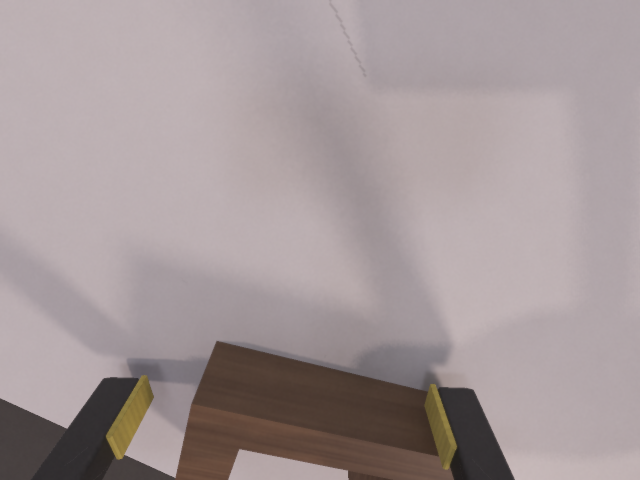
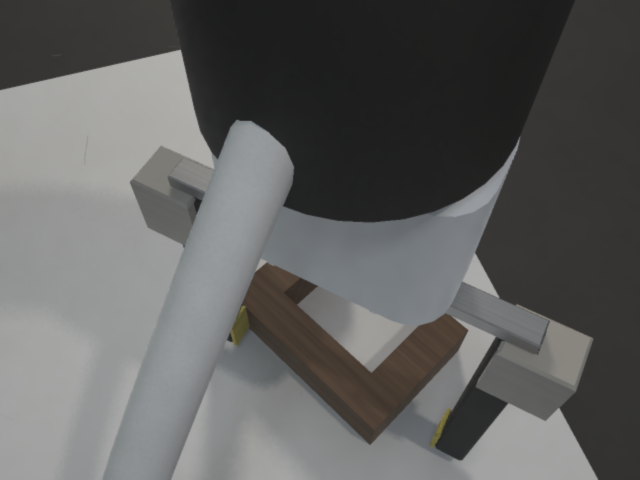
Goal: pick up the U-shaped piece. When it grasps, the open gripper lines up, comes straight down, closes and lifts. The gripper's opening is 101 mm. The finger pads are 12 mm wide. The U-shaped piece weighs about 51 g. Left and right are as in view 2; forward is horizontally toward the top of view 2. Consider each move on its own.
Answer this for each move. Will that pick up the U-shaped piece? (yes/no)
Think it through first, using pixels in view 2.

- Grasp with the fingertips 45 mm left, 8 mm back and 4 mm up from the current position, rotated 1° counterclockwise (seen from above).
Open fingertips: (146, 351) and (336, 448)
Their height above the table: 11 mm
Way in: clear.
Between the pads: nothing. They close 9 mm to the side of it.
Answer: no

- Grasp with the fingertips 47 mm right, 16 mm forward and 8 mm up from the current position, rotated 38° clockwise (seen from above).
Open fingertips: (386, 259) and (490, 443)
Their height above the table: 16 mm
Way in: clear.
The fingers overlap it by 9 mm from their tips.
Width at the pads: 23 mm
Once gripped, the pads press on it head-on.
Weight: about 51 g
Center of mass: (336, 331), 47 mm horizontally from the middle of where it's gripped
The pads can hold that.
Answer: yes

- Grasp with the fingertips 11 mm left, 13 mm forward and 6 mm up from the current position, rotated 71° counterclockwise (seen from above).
Open fingertips: (228, 426) and (384, 288)
Their height above the table: 13 mm
Way in: clear.
The fingers overlap it by 12 mm from their tips.
Width at the pads: 17 mm
Once gripped, the pads press on it head-on.
Weight: about 51 g
Center of mass: (336, 331), 16 mm horizontally from the middle of where it's gripped
The pads can hold that.
Answer: yes
